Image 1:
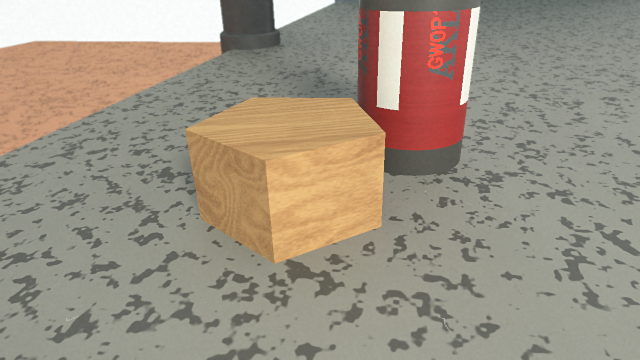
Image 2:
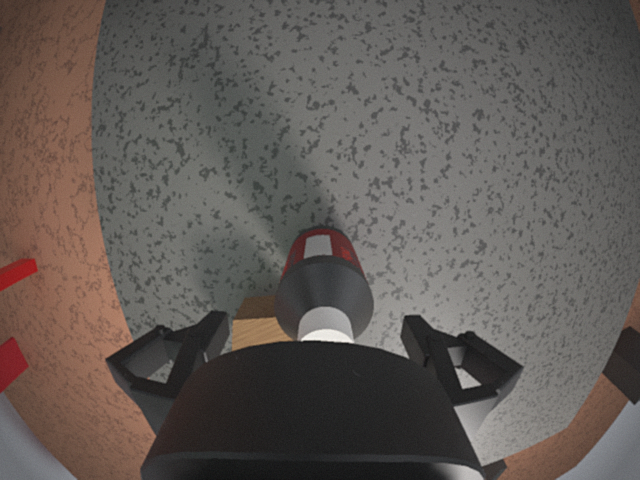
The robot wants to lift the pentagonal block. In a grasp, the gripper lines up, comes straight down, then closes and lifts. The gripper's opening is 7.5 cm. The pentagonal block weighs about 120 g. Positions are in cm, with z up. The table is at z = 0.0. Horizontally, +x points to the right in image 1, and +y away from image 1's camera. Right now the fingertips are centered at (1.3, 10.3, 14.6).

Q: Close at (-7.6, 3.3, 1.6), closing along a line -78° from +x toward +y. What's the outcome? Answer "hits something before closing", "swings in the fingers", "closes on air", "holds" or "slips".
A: hits something before closing
